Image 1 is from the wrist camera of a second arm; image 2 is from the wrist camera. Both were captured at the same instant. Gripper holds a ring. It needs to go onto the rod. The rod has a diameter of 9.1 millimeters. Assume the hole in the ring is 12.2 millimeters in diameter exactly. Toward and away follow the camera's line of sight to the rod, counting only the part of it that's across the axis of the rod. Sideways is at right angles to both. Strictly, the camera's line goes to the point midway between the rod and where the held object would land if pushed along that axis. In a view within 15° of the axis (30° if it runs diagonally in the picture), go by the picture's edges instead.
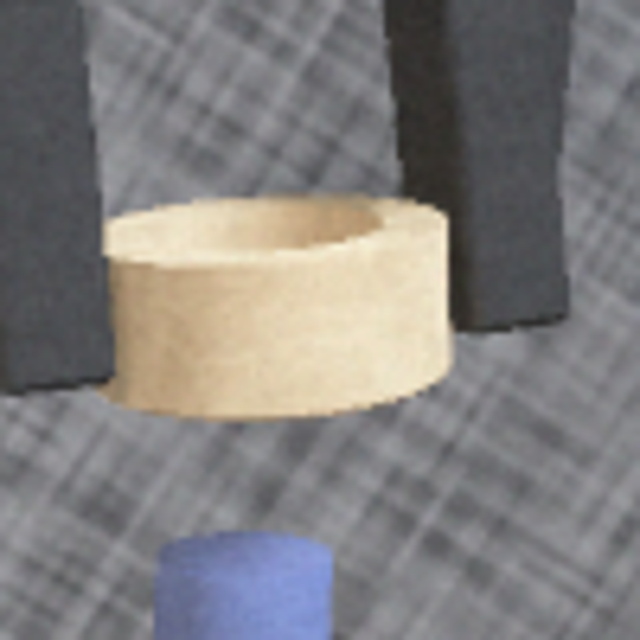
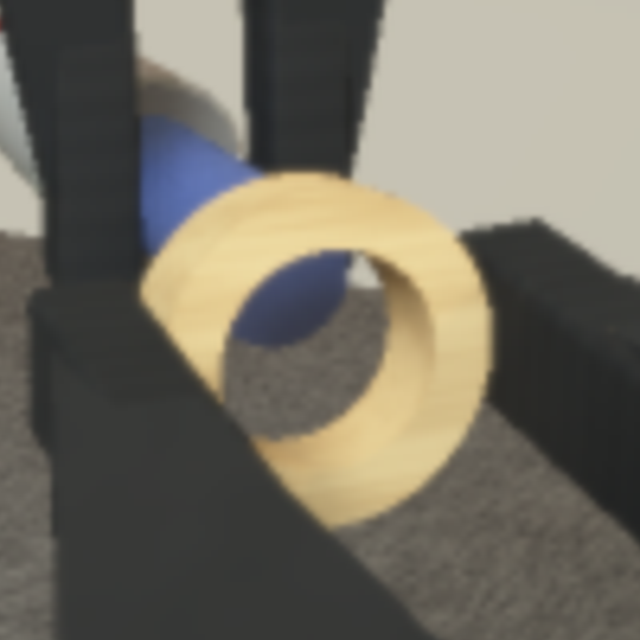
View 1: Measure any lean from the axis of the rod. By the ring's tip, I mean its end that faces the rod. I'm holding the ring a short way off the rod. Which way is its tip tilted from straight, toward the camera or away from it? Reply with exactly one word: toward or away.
away

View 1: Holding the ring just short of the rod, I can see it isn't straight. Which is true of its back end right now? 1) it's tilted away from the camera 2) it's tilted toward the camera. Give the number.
2

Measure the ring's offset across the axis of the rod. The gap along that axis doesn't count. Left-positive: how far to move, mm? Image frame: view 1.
1.1 mm

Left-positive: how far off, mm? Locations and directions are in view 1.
-1.1 mm

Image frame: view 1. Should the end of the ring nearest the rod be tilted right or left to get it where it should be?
left

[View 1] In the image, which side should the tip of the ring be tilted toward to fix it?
Left

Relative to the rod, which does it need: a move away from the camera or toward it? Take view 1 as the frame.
toward
